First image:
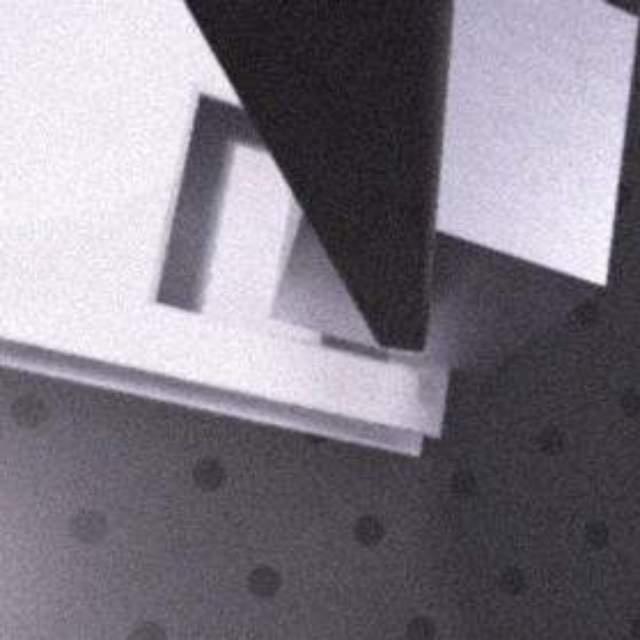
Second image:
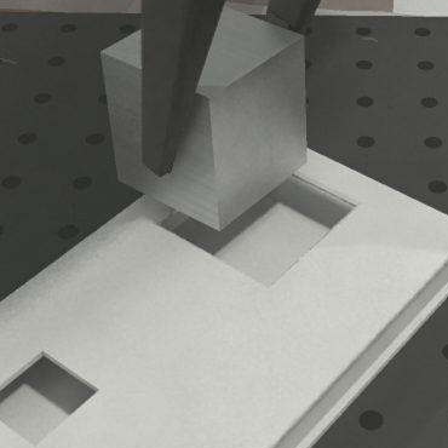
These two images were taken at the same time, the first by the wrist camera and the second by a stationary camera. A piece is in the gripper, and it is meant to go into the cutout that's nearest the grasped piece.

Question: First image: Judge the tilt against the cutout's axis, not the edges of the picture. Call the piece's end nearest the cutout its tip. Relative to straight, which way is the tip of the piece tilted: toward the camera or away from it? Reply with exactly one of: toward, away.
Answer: away
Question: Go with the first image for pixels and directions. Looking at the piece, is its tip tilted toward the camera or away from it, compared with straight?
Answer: away
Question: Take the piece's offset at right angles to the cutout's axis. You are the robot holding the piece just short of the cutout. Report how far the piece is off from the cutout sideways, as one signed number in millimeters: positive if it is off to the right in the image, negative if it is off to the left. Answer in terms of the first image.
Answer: +16.1 mm
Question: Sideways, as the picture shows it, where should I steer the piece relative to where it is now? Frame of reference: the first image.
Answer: Further left
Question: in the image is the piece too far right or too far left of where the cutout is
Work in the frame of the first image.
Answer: too far right
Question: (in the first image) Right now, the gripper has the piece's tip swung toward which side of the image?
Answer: Left
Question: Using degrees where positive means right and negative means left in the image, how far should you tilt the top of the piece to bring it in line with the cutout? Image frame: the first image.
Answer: -3°
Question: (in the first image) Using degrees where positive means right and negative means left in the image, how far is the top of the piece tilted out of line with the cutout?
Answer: 3°
